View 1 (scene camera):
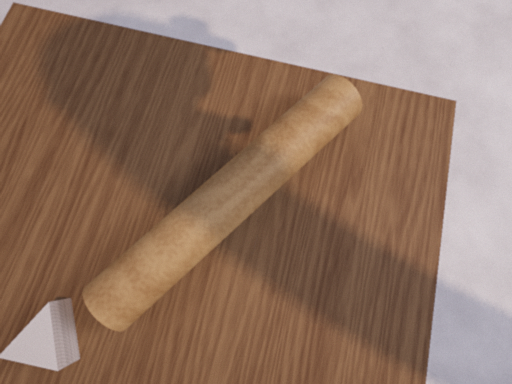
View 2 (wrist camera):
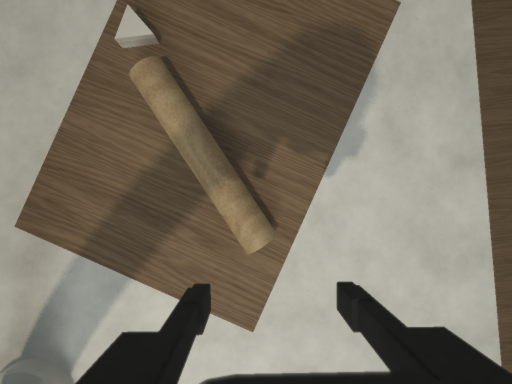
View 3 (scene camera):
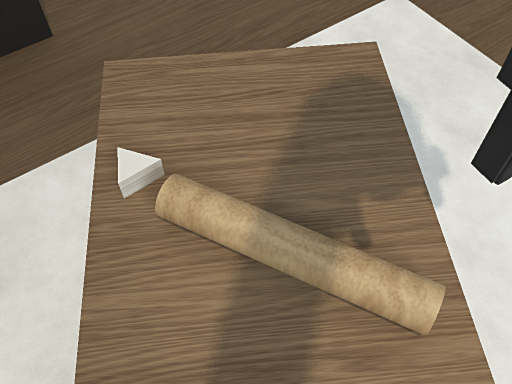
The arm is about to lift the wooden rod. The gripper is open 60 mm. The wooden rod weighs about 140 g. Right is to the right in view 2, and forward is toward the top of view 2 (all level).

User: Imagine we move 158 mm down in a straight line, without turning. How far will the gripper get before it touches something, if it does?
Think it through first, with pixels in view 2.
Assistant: Path of the gripper's tip: [273, 297] to [262, 244]
Height above the table: 202 mm to 44 mm
Nothing is in the way.
Answer: All the way
